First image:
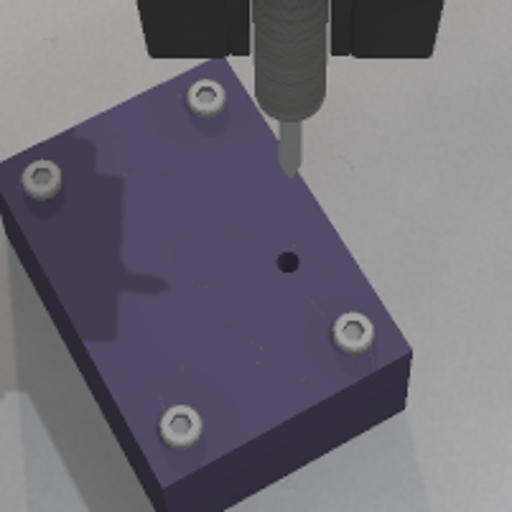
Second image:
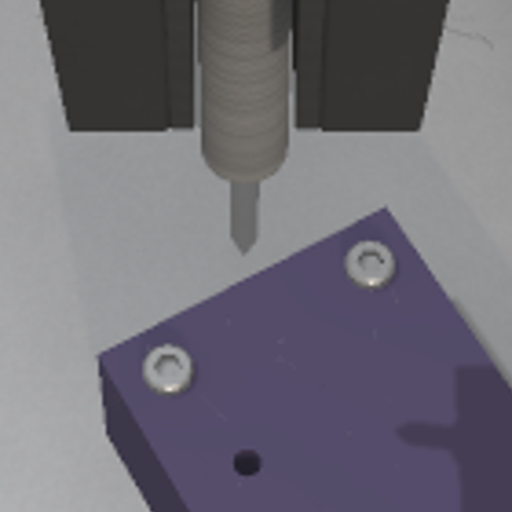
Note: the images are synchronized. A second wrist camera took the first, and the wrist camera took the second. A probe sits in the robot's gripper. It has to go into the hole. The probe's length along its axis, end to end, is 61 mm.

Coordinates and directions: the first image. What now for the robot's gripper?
Shift the probe 6 mm farther from the camera. Then push it straight in.

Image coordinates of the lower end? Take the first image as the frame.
x=290, y=177

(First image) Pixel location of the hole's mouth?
x=288, y=262

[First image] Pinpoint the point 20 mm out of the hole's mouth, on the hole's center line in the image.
x=287, y=193

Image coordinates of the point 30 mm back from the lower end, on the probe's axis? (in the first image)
x=290, y=41

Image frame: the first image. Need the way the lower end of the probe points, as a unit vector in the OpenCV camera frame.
[0.00, 0.55, 0.83]

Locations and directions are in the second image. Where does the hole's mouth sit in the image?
x=247, y=462

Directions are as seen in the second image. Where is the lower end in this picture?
x=244, y=253

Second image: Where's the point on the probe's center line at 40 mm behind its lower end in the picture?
x=244, y=17

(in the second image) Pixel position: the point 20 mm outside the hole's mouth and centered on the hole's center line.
x=247, y=380

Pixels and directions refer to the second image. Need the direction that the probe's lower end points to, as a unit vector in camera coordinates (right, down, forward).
[0.00, 0.55, 0.83]

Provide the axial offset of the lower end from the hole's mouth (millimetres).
35 mm

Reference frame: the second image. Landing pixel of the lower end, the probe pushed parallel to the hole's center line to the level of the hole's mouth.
x=244, y=411

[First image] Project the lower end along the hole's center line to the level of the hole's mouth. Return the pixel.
x=290, y=302
